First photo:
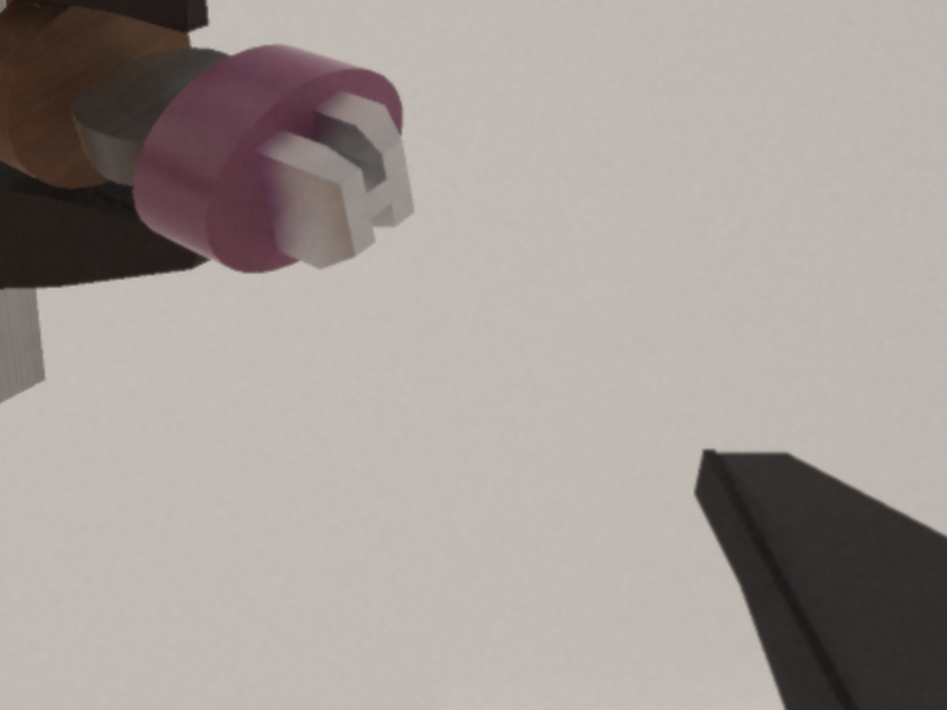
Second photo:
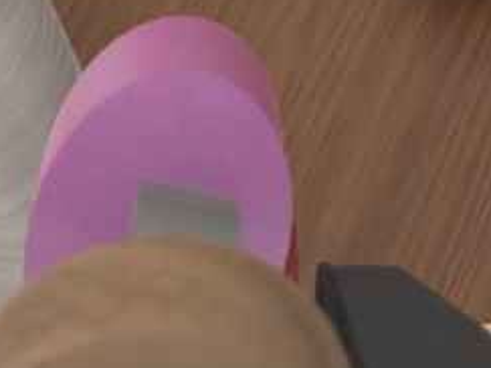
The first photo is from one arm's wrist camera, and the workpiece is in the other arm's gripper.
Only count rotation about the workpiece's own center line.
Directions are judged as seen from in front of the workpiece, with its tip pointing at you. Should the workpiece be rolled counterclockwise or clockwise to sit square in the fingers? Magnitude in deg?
14.2° clockwise

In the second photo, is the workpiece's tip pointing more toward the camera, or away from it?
Away

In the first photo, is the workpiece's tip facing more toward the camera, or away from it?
Toward

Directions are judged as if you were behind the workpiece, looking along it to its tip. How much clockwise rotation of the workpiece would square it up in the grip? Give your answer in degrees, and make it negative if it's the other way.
-14.2

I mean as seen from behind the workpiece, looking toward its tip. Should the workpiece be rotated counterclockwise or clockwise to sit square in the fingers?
Counterclockwise
